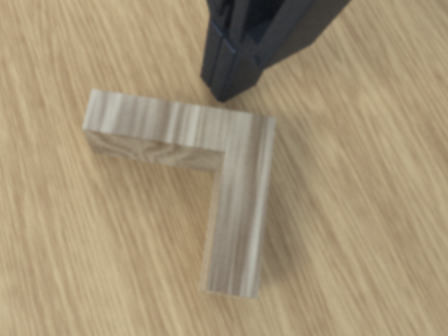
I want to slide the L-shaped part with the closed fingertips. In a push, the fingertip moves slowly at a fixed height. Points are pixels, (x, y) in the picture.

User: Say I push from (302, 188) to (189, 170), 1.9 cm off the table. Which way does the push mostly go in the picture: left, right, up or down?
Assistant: left

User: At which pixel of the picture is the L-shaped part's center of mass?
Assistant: (199, 172)

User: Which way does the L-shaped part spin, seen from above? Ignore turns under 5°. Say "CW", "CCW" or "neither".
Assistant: neither
